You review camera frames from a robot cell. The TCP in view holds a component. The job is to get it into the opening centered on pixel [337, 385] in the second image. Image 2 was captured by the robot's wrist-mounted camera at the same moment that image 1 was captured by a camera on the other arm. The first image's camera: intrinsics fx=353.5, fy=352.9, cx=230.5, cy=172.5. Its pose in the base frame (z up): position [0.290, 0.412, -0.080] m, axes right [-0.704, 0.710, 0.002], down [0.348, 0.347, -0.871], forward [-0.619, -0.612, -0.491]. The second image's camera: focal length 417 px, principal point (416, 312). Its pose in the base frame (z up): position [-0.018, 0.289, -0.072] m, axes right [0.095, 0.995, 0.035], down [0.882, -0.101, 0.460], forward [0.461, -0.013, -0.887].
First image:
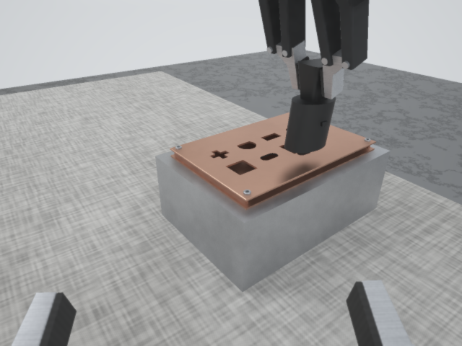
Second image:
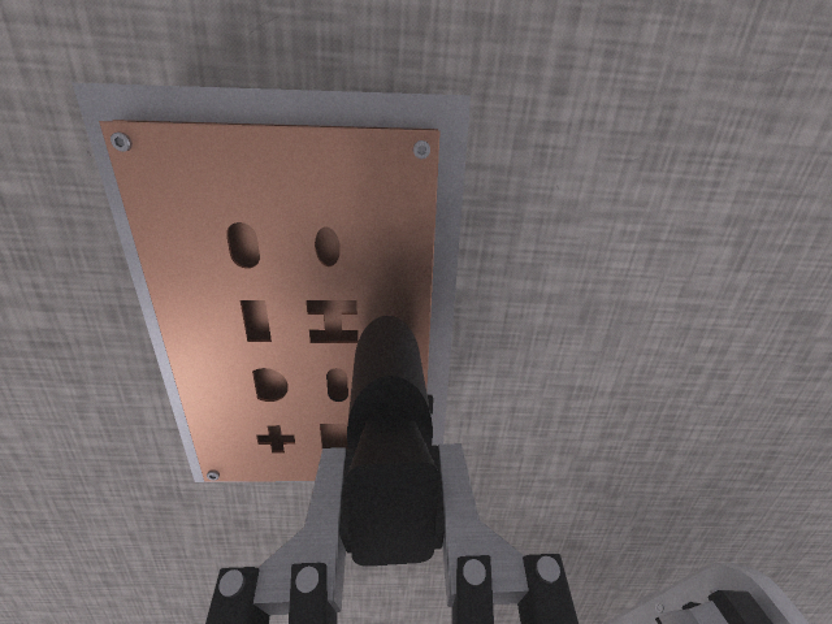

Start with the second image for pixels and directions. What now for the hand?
Swing the component's back end 2° left and 3° away from the camera, pivoting on its tip. Move the component 17.8 mm left and 20.7 mm away from the camera. Then push it straight in.
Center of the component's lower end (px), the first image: (303, 152)
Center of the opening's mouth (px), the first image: (269, 156)
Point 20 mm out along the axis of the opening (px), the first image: (270, 134)
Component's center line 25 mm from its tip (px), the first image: (309, 123)
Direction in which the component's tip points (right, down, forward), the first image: [-0.07, 0.87, 0.49]
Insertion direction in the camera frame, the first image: [0.00, 0.87, 0.49]
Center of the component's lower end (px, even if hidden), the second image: (387, 357)
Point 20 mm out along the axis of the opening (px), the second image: (330, 419)
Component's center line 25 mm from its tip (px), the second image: (388, 396)
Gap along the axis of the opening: 6.1 mm
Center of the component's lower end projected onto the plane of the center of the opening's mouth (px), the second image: (387, 348)
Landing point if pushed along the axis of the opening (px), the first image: (303, 159)
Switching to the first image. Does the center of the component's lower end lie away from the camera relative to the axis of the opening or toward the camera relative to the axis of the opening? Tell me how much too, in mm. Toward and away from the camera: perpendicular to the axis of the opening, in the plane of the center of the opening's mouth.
0.4 mm toward
